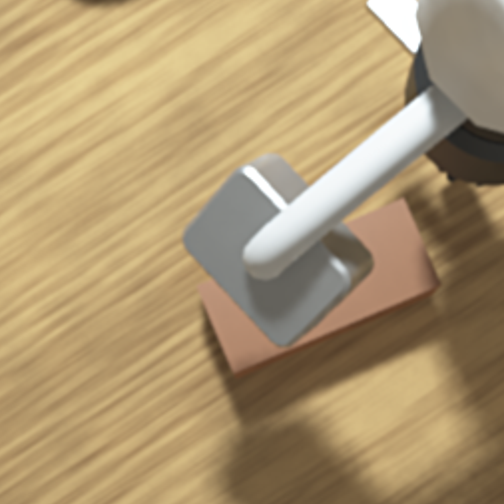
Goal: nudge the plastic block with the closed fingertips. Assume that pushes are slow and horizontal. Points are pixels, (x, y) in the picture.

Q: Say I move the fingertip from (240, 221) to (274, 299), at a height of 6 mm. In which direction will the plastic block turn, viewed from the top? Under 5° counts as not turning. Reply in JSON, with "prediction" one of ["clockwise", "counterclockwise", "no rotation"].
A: {"prediction": "counterclockwise"}
